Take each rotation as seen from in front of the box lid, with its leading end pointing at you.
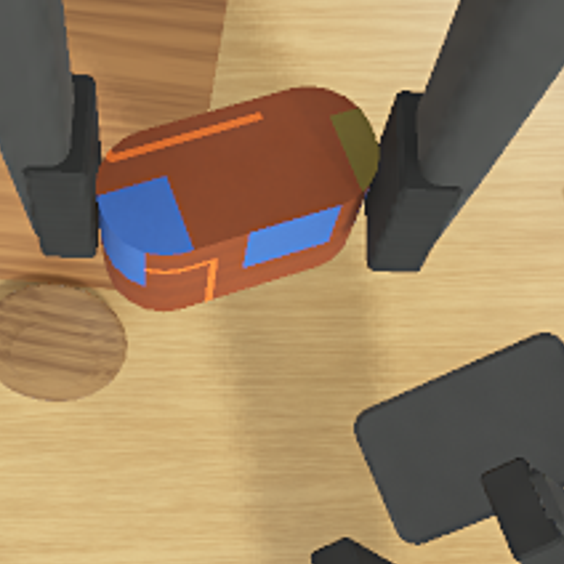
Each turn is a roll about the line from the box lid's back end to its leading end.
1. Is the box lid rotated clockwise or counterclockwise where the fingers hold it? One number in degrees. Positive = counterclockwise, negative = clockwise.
-21
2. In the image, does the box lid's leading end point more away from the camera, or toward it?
away
